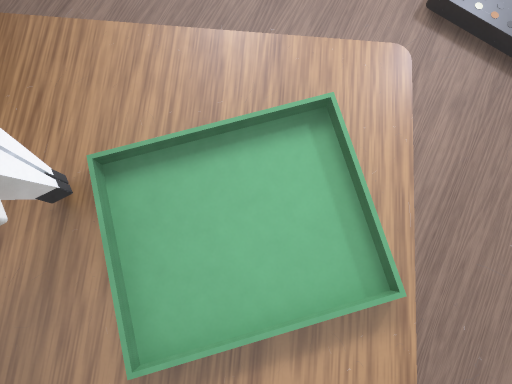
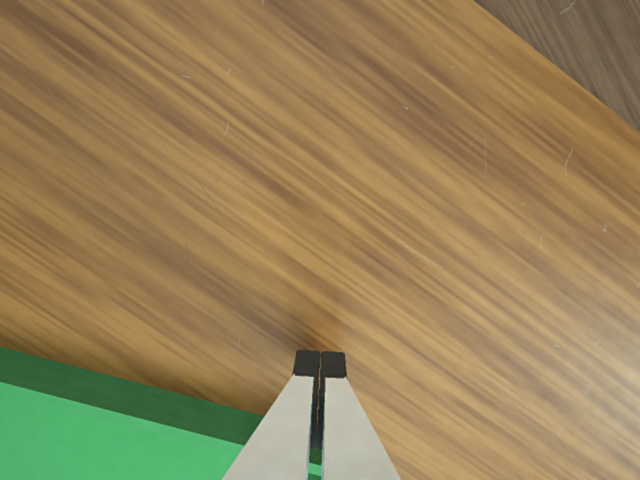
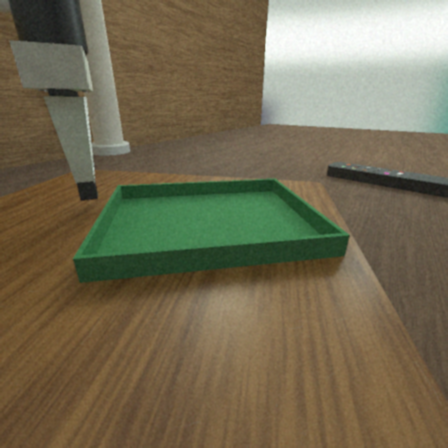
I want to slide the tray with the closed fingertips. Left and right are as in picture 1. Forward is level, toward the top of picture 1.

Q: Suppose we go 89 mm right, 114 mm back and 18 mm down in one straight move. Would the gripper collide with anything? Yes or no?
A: Yes
